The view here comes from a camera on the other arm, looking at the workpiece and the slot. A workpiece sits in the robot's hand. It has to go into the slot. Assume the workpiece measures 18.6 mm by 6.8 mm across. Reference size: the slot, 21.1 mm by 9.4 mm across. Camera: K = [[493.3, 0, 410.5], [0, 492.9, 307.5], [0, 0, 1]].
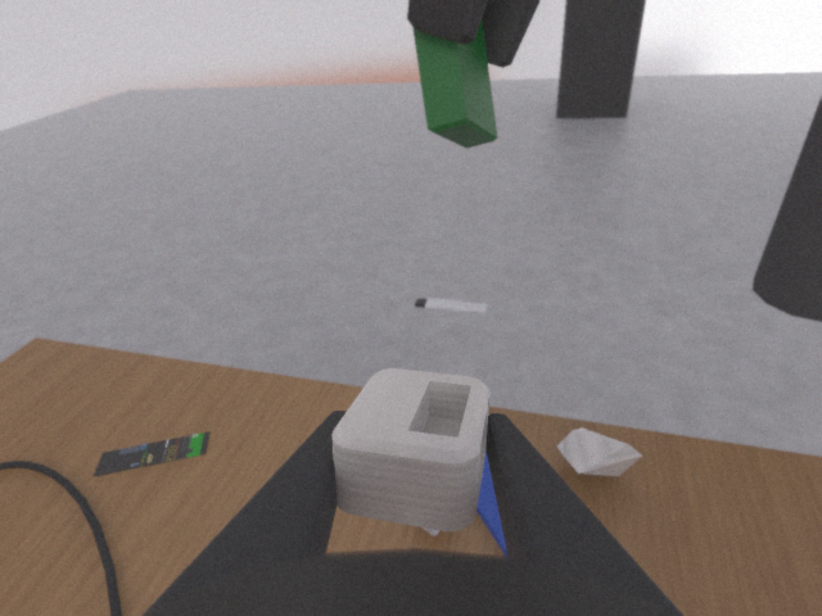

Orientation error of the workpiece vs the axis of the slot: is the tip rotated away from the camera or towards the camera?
Towards

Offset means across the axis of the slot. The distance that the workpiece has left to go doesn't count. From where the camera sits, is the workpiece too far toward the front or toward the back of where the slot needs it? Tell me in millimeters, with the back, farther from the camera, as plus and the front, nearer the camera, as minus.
+3 mm

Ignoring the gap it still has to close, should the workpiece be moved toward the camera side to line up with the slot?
Yes

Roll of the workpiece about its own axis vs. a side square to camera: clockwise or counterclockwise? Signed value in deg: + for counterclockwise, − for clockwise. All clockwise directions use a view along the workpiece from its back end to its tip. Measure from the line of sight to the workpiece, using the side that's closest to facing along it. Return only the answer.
-17

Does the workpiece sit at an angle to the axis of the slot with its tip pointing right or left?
Right

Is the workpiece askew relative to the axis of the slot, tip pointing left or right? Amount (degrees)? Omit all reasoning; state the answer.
10° right

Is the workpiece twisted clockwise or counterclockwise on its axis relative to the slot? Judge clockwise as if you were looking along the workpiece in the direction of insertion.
Clockwise
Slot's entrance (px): (442,406)
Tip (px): (465,137)
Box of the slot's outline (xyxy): [407, 380, 471, 437]
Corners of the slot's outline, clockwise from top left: (429,380), (471,385), (457,437), (407,430)
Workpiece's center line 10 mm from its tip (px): (457,79)
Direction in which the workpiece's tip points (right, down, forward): [0.15, 0.98, 0.09]
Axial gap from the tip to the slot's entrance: 5.2 cm
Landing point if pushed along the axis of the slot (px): (455,398)
